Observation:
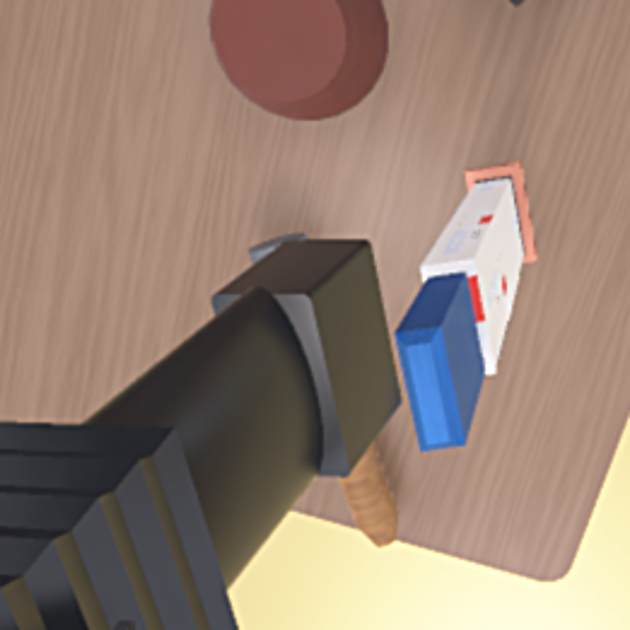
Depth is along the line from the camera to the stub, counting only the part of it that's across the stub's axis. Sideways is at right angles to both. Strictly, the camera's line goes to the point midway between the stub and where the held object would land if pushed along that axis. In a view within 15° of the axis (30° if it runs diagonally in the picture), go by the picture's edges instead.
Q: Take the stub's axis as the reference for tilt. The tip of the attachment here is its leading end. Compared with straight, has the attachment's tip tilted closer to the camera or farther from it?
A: Closer to the camera.
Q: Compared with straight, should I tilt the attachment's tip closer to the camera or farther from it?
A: Farther from the camera.
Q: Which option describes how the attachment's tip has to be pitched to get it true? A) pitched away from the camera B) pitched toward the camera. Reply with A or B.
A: A
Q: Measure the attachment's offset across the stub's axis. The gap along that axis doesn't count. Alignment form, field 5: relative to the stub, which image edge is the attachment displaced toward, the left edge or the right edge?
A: Left edge
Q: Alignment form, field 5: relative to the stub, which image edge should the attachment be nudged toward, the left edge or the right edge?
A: Right edge
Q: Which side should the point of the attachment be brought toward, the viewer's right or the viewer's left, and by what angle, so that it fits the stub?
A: The viewer's left, 6°
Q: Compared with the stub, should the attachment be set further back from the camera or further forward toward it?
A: Further back
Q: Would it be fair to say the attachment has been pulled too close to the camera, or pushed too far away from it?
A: pulled
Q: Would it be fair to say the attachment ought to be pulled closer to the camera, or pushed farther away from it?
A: pushed
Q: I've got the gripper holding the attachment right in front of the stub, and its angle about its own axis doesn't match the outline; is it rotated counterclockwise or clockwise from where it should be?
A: It's rotated 4° clockwise from where it should be.
